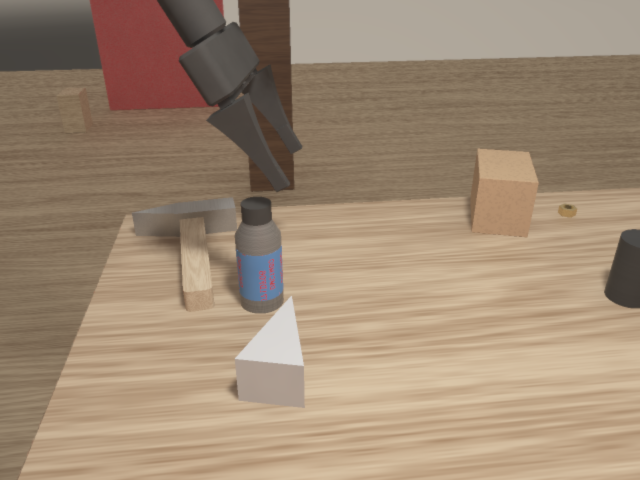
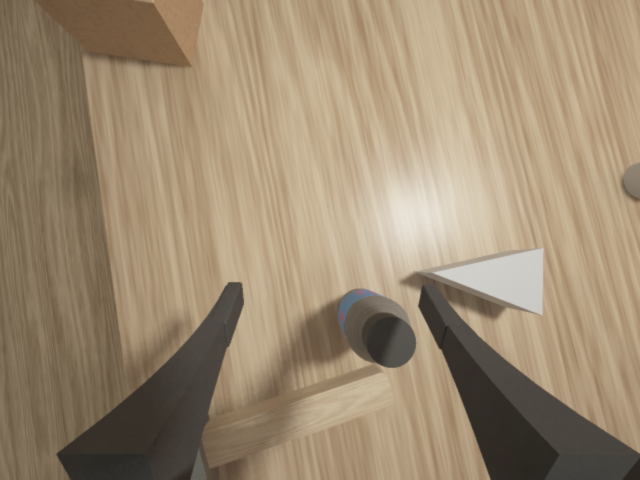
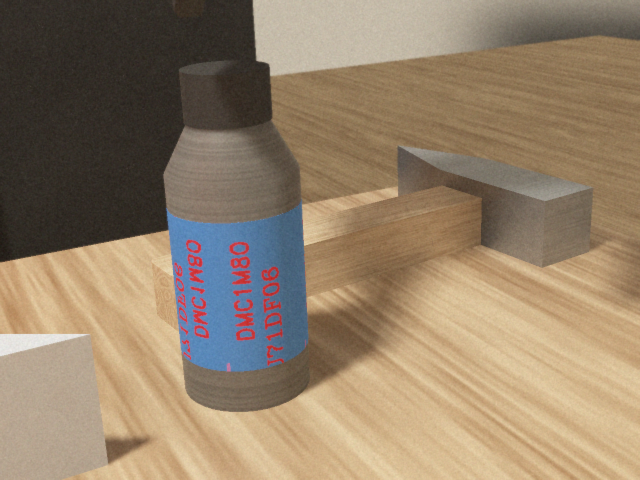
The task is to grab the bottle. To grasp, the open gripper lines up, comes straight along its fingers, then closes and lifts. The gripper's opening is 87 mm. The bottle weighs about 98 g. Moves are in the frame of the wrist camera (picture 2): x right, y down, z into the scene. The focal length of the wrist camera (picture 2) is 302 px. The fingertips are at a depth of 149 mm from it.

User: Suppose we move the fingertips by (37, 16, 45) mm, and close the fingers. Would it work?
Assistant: Yes
